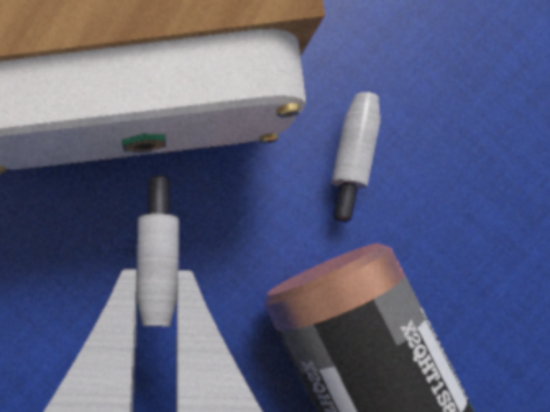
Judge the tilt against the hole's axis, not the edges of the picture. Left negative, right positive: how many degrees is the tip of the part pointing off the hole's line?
7°
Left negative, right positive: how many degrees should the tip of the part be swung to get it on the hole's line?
-7°
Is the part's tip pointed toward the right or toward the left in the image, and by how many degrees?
Toward the right, 7°
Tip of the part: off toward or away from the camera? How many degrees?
Away, 8°
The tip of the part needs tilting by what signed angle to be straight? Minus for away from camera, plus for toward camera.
+8°
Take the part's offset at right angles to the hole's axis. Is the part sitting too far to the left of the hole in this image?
No
